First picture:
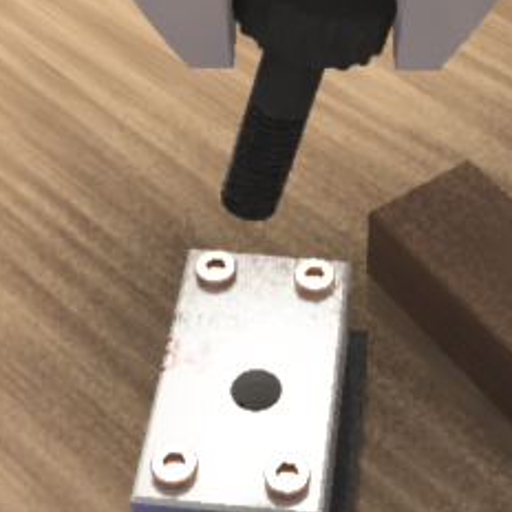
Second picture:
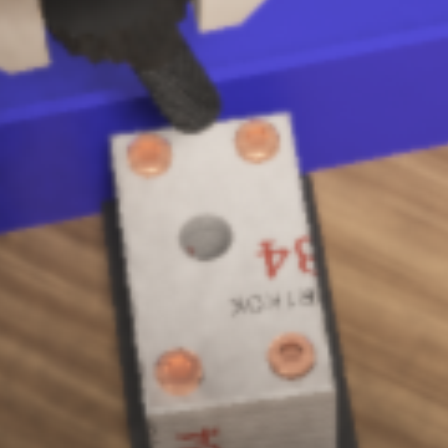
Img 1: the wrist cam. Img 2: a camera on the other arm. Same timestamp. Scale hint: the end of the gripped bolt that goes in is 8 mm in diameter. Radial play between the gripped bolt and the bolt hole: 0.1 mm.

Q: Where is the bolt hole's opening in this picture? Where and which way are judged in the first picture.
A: (256, 390)
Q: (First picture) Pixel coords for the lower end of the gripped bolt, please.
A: (248, 201)
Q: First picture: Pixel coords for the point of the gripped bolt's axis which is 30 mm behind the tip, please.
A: (306, 20)
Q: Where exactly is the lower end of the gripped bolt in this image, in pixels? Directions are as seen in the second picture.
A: (195, 109)
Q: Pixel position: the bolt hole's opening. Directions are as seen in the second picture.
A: (205, 237)
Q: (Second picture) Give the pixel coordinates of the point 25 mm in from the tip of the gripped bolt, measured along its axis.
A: (133, 16)
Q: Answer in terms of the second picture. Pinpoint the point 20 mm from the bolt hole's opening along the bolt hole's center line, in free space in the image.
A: (196, 162)
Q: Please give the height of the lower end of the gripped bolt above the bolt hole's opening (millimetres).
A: 37.9 mm
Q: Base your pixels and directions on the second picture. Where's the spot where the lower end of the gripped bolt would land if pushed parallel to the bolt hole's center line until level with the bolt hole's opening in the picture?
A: (211, 257)
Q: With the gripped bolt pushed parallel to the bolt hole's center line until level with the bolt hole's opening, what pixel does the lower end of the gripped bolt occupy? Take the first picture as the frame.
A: (256, 370)
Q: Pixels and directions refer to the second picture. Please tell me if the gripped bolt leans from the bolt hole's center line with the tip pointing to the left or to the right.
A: right
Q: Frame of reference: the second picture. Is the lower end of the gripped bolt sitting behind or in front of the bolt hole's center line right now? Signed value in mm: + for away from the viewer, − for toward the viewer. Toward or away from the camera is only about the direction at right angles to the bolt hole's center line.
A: -3.6
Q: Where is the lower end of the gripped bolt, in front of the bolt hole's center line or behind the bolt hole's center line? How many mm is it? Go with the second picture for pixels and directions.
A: in front, 3.6 mm
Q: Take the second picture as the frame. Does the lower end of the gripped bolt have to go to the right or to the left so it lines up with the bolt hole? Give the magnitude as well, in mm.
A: left, 0.6 mm
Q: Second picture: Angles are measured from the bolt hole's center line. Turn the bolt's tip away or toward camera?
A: toward
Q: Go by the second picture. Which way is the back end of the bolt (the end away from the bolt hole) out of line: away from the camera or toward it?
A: Toward it
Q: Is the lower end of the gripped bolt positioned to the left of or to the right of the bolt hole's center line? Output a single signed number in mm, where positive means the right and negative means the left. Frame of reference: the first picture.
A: 0.2
